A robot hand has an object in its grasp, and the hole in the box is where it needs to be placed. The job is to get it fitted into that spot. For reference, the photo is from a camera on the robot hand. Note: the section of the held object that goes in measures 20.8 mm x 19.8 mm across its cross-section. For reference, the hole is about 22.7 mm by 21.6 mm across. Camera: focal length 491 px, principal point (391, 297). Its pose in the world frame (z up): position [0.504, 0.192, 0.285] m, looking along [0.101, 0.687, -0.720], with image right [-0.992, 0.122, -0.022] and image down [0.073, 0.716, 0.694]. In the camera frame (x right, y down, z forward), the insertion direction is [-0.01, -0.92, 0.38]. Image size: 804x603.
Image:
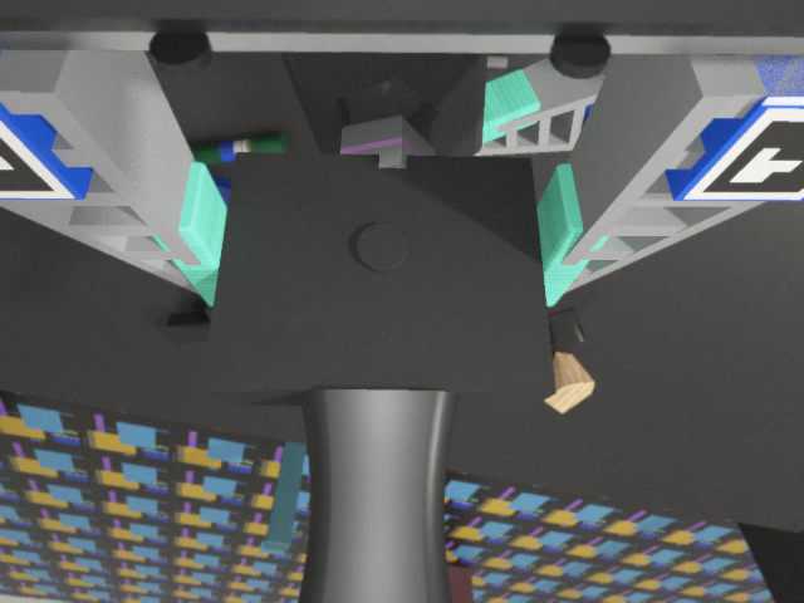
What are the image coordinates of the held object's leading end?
(384, 146)

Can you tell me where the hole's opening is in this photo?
(386, 119)

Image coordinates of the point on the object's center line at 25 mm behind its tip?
(382, 248)

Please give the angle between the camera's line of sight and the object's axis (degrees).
52

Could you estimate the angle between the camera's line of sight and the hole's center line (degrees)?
48

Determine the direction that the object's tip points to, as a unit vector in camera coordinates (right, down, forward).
[0.01, -0.94, 0.35]

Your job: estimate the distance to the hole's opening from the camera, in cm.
11.5 cm

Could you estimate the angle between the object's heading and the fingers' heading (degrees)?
93

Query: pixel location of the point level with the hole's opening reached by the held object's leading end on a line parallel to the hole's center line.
(384, 126)

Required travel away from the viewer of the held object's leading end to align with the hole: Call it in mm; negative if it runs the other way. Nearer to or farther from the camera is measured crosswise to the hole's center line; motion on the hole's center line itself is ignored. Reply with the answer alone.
-2.2

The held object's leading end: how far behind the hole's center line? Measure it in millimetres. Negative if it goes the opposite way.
2.2

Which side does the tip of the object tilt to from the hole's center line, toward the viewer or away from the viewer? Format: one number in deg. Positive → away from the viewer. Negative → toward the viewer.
-2

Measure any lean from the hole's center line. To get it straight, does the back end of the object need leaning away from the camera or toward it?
Toward the camera

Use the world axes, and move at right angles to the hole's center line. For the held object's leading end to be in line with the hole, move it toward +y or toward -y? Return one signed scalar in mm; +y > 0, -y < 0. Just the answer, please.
-1.9

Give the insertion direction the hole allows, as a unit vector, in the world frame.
[-0.02, -0.40, -0.92]

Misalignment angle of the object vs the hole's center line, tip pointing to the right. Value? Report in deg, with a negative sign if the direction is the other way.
1

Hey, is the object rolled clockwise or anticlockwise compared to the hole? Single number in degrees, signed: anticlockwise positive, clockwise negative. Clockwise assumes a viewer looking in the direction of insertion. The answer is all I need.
-8

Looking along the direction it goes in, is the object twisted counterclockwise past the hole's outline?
No.
